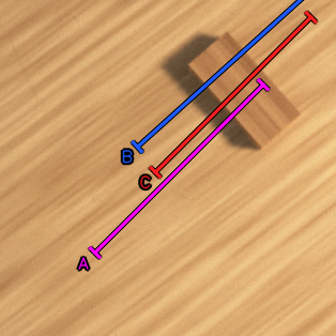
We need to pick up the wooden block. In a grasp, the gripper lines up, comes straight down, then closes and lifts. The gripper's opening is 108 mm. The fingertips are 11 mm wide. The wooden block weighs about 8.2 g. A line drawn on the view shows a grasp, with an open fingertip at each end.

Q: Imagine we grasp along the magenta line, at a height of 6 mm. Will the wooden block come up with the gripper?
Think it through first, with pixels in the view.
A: Open fingertips: (94, 252) and (263, 84)
Way in: a finger hits the wooden block at (271, 88).
Answer: No
